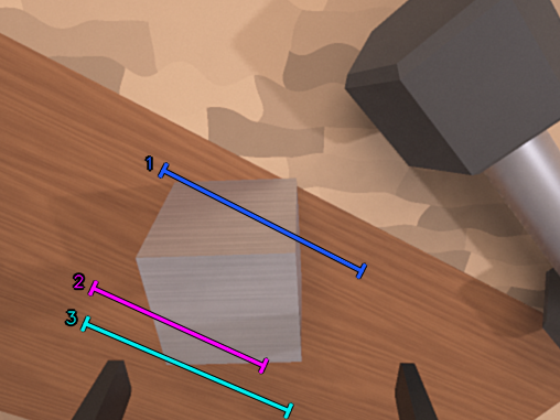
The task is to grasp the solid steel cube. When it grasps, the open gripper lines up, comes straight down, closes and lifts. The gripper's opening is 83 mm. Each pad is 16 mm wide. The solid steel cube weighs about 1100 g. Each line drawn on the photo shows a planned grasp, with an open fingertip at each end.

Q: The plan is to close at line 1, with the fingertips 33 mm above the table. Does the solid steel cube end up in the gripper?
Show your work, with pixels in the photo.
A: Open fingertips: (163, 170) and (361, 271)
Way in: clear.
The fingers overlap it by 20 mm from their tips.
They meet a corner or a slope.
That's too steep for friction to hold.
Answer: No
